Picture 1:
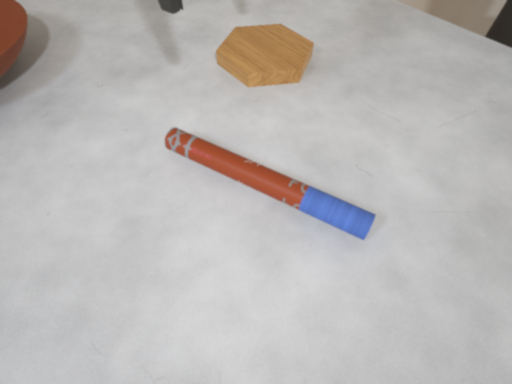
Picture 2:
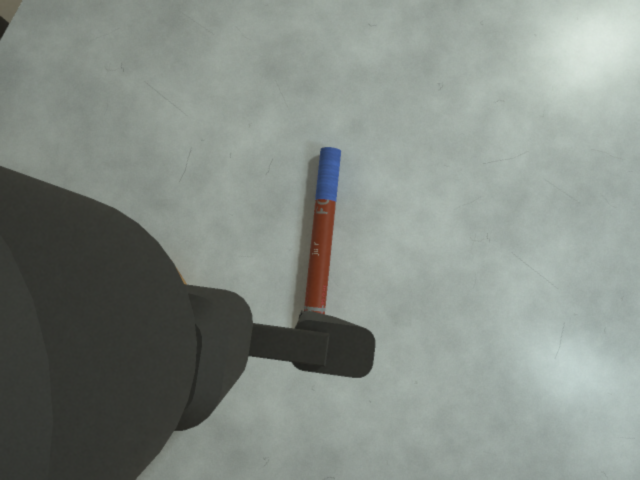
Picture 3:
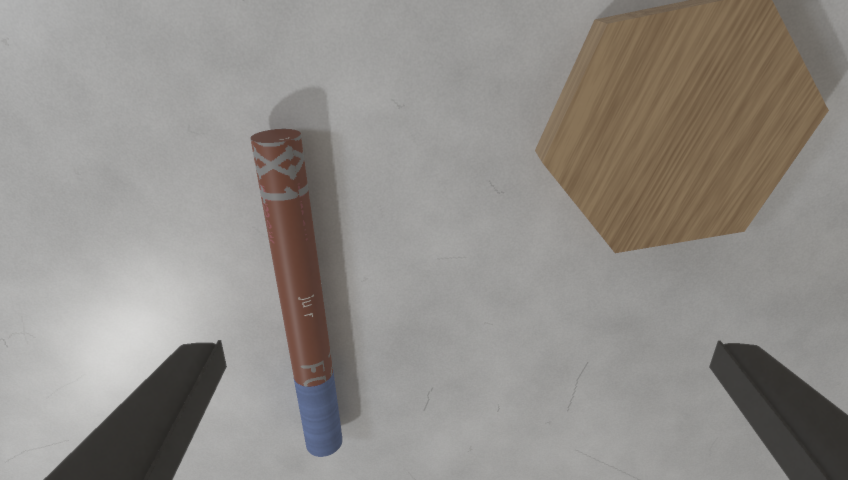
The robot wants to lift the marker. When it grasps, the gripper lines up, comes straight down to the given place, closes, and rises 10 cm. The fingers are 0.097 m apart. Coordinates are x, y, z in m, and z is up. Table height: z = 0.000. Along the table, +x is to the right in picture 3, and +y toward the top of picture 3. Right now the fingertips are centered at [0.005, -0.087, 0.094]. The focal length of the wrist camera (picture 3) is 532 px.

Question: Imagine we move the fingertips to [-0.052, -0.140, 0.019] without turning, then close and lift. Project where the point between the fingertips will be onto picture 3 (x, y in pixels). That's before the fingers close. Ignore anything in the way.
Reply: [294, 335]

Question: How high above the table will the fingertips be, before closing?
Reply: 0.019 m

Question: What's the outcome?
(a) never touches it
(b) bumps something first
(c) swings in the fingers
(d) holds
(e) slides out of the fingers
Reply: a

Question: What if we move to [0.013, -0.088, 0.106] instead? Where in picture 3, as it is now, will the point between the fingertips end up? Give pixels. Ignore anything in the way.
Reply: [519, 401]

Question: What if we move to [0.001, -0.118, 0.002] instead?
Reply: [435, 259]

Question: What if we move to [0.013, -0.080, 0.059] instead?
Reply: [491, 242]

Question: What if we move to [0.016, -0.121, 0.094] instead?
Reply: [513, 471]
